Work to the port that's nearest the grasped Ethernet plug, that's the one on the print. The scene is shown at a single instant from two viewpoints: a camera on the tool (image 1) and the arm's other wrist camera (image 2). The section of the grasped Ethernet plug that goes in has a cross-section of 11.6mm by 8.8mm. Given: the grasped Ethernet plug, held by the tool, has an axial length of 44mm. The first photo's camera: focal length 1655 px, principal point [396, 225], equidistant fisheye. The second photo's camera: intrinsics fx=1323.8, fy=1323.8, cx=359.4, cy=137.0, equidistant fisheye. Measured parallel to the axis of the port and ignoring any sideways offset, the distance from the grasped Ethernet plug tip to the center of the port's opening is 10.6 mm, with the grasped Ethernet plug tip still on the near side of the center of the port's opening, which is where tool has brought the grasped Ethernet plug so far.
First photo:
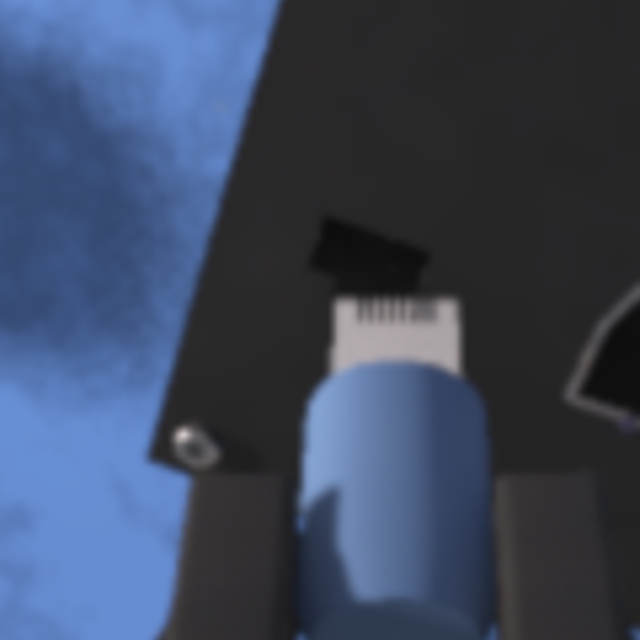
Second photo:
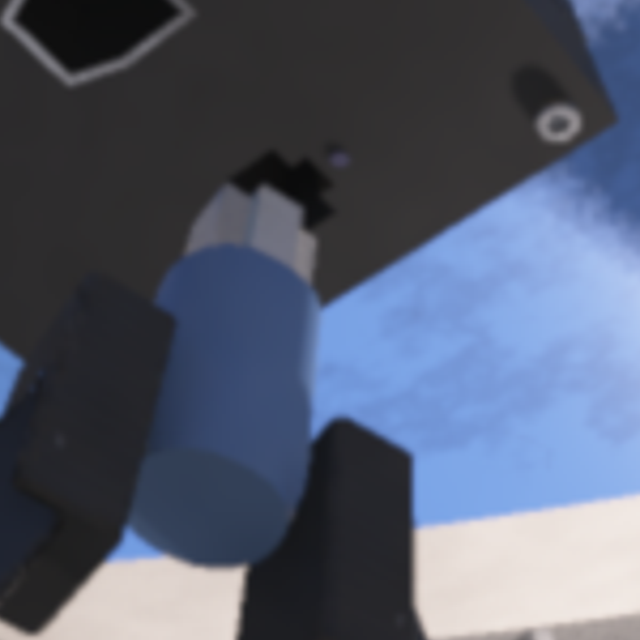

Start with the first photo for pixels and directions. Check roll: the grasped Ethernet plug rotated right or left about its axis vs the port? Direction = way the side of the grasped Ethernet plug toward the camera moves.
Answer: left
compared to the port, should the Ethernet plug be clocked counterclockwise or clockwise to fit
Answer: clockwise
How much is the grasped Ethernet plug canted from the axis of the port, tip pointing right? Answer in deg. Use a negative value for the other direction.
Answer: -10
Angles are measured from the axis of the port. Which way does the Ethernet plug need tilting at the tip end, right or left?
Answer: Right
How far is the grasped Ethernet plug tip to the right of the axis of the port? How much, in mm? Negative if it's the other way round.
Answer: 4.7
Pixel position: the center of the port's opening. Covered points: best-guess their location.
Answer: [369, 260]
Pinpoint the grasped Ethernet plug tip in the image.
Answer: [396, 326]
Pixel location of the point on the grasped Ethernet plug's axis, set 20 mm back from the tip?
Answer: [396, 456]
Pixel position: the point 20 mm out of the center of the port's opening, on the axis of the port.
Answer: [332, 366]
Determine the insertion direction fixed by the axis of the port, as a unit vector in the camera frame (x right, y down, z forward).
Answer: [0.16, -0.48, 0.86]
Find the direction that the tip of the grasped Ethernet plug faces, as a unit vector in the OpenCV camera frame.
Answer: [0.00, -0.53, 0.85]
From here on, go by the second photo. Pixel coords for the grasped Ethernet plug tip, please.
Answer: [254, 231]
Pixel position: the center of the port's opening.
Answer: [282, 196]
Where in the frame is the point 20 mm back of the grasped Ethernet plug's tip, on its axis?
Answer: [234, 338]
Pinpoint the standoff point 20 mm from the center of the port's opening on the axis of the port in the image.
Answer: [287, 311]
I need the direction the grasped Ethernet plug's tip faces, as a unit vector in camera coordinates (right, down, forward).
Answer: [0.03, -0.45, 0.89]
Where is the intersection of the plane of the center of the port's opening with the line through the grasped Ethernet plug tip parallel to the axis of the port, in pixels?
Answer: [253, 173]
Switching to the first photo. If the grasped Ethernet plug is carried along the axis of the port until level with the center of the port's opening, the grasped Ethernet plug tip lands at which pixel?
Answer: [413, 272]
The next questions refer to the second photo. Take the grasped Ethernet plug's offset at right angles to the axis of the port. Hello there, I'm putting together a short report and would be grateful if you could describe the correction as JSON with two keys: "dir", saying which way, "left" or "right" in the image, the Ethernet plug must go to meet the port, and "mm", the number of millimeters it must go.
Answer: {"dir": "right", "mm": 3.2}
